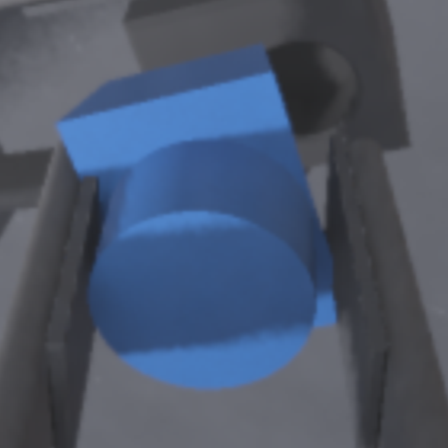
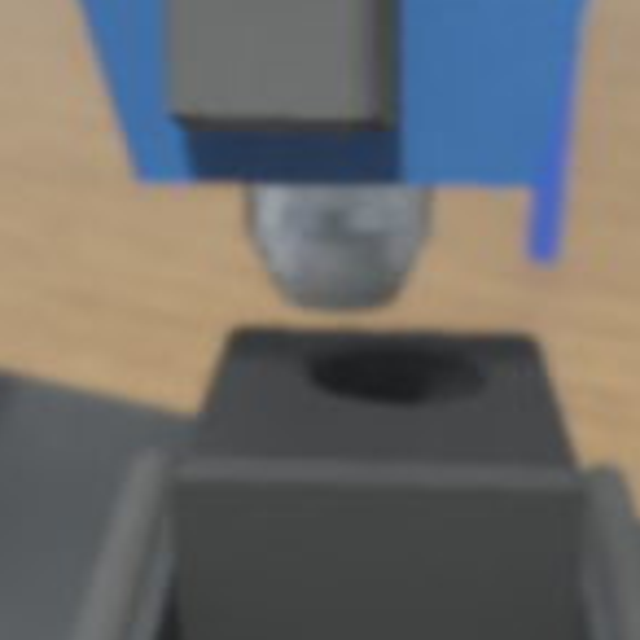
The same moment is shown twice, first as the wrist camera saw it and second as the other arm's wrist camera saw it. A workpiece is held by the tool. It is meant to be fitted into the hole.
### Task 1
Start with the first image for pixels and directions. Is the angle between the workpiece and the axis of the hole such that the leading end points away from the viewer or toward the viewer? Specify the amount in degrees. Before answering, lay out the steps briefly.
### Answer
If it were straight, the workpiece would be seen about 33° from end-on
It's seen about 31° from end-on
Its back end leans 33 - 31 = 2° toward the viewer, so its leading end points away from the viewer
Answer: Away, 2°
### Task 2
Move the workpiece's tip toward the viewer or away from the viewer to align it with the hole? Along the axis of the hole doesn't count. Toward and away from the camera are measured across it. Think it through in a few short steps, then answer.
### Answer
The first image: leading end at (223, 112), hole at (301, 92)
The second image: leading end at (339, 297), hole at (398, 369)
Let g be the gap along the axis, d the offset away from the first image's camera, and s the offset to the right in the first image
s ≈ -10.6 mm
In the first image it looks 3.0 mm out along the axis: 0.52 g + 0.85 d + 0.06 s = 3.0
In the second image it looks 5.5 mm out along the axis: 0.94 g - 0.11 d + 0.32 s = 5.5
Solving: g = 9.3 mm, d = -1.4 mm
Answer: Away
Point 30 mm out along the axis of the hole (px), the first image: (298, 227)
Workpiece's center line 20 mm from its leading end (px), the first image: (213, 201)
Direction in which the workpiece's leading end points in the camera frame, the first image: [0.06, -0.45, 0.89]
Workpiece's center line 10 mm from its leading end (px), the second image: (339, 173)
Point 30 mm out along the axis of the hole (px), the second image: (409, 24)
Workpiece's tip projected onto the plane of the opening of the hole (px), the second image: (337, 406)
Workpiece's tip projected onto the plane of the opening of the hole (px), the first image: (228, 77)
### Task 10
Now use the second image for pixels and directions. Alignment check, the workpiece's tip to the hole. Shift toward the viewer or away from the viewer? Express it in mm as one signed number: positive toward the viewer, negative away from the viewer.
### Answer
-9.4
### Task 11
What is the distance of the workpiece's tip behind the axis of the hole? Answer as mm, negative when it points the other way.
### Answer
-9.4
